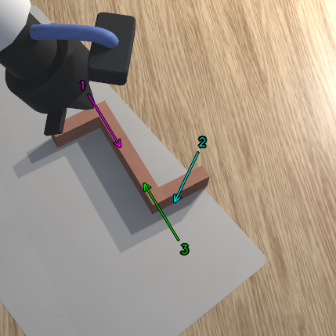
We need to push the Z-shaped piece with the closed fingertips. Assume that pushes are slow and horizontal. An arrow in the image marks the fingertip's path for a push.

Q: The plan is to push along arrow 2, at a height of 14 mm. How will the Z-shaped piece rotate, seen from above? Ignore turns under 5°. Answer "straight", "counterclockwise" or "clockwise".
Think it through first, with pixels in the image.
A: The push goes from (198, 152) to (174, 201).
In the image, it goes mostly down.
The center of mass is at (128, 156).
The push's line passes right of the center of mass.
Pushing down, right of the center of mass, turns it clockwise.
Answer: clockwise
